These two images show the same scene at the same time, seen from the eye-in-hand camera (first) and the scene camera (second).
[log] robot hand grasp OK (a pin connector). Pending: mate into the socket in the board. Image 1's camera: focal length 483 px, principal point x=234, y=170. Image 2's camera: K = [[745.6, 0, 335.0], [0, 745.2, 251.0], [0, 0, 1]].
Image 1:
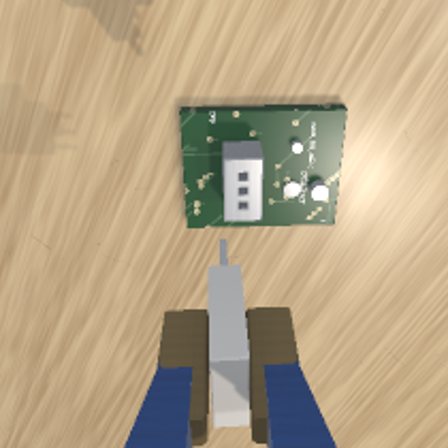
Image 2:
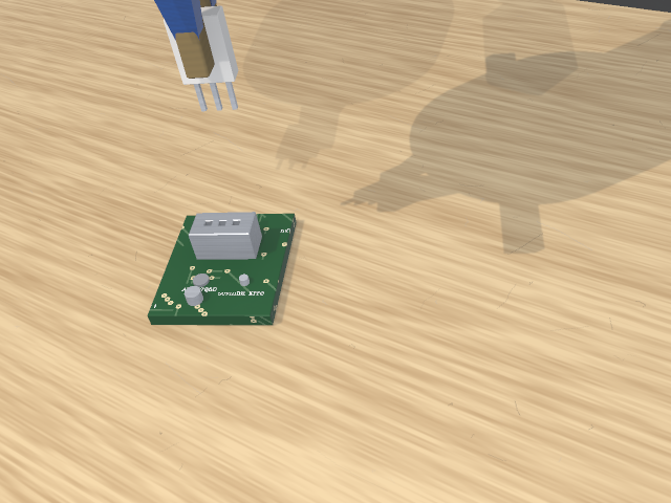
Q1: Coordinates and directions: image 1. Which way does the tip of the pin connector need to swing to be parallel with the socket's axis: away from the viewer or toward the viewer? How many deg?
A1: 0°
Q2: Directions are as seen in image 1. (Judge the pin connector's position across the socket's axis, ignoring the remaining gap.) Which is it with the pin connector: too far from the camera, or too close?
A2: Too close to the camera, 8 mm.
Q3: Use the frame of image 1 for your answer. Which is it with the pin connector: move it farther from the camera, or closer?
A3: Move it farther from the camera, 8 mm.
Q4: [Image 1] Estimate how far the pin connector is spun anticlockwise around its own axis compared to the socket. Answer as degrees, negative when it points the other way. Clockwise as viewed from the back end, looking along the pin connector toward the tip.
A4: +1
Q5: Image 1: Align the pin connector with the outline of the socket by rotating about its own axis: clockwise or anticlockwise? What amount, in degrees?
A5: clockwise, 1°
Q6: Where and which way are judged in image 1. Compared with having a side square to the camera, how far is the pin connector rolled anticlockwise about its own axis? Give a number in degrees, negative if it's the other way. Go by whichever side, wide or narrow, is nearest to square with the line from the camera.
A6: -1
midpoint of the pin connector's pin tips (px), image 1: x=223, y=260
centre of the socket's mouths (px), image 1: x=243, y=191
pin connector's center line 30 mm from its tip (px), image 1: x=229, y=378
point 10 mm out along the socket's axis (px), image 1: x=245, y=209
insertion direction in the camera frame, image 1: [-0.04, -0.47, 0.88]
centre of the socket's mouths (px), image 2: x=222, y=222
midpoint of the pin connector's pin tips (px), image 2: x=219, y=109
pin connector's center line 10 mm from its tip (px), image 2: x=212, y=81
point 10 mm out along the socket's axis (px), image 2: x=215, y=200
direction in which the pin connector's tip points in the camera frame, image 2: [0.13, 0.71, 0.69]
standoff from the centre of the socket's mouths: 42 mm
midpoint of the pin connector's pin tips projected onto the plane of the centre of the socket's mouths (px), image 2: x=247, y=210
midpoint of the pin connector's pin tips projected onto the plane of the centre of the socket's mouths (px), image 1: x=221, y=168
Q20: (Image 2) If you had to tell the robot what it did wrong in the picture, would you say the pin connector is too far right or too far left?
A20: I'd say it's too far right.
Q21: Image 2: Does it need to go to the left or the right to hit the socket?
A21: left
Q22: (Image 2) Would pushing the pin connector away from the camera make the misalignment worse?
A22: Yes
